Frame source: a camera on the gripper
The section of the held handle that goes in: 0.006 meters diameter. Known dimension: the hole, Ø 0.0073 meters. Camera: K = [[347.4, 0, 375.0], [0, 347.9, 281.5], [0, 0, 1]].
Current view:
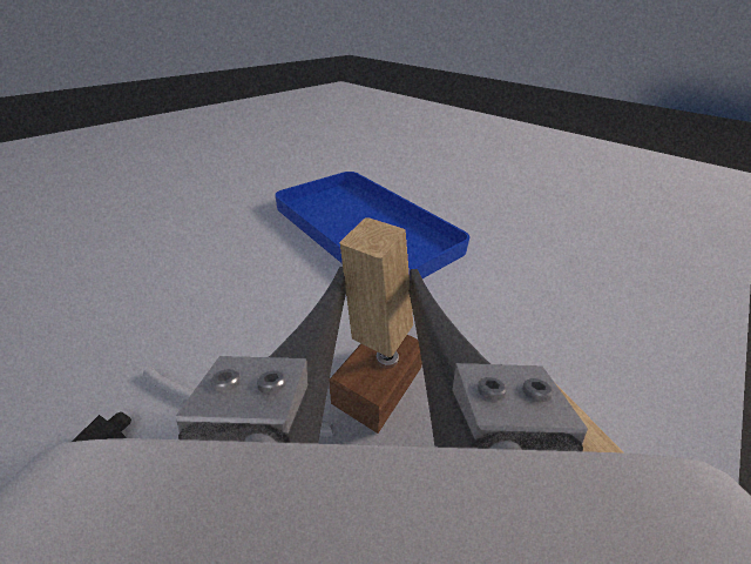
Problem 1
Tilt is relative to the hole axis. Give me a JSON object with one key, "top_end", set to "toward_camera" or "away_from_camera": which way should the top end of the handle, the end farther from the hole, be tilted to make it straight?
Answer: {"top_end": "away_from_camera"}
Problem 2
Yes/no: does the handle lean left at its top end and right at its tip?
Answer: yes
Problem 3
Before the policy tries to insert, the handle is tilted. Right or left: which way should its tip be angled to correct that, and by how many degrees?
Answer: Left, 6 degrees
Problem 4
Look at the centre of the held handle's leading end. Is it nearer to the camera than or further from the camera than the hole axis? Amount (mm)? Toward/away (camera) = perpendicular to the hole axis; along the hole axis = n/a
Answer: 0.2 mm further
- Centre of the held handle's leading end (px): (385, 354)
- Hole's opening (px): (387, 355)
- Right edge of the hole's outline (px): (393, 355)
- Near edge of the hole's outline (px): (387, 360)
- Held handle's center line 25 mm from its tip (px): (382, 327)
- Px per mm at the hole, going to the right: 1.8
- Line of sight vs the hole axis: 38°
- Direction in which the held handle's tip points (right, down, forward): [0.08, 0.70, 0.71]
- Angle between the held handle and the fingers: 67°
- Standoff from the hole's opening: 0.5 mm
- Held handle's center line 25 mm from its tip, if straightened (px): (387, 323)
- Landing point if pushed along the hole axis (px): (385, 354)
